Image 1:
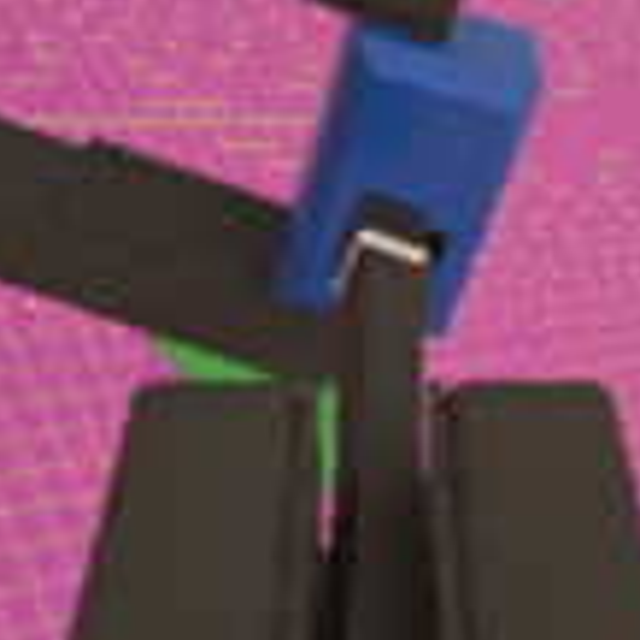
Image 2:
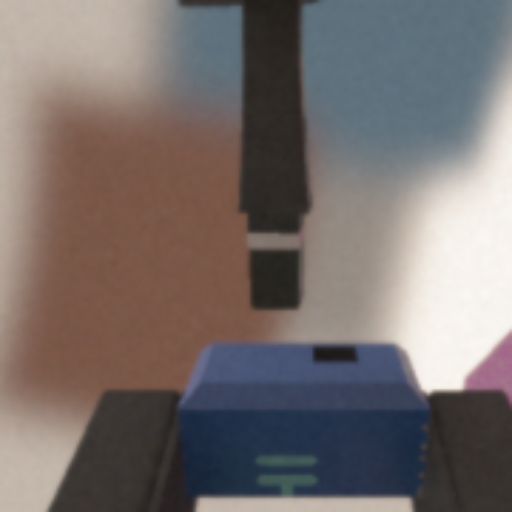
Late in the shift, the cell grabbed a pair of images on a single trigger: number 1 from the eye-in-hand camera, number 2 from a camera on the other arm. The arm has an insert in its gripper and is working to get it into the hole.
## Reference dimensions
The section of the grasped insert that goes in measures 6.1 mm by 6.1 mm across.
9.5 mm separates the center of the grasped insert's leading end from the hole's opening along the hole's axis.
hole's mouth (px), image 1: [412, 252]
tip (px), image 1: [381, 223]
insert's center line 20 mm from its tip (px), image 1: [379, 350]
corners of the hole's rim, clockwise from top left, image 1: [392, 219], [451, 234], [432, 284], [374, 269]
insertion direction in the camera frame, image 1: [0.00, -0.57, 0.82]
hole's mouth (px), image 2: [334, 353]
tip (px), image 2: [278, 302]
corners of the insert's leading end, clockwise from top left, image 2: [258, 295], [304, 296], [299, 311], [250, 309]
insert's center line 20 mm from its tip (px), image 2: [275, 138]
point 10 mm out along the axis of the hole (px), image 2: [336, 286]
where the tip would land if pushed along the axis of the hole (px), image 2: [279, 369]
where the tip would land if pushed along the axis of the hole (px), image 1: [382, 174]
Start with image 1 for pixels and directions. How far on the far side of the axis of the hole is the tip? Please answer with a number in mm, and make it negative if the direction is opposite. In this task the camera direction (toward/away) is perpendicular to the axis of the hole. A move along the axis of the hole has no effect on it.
-9.0
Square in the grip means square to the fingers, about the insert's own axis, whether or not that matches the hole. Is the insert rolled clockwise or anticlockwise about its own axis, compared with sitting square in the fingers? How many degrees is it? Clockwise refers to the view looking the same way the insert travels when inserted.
22 degrees clockwise
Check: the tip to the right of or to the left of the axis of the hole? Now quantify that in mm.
3.1 mm left
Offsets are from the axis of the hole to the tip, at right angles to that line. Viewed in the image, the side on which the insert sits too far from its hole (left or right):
Left
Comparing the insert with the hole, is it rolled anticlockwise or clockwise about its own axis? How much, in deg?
6 degrees clockwise
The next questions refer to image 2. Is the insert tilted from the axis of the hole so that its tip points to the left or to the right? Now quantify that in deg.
0 degrees
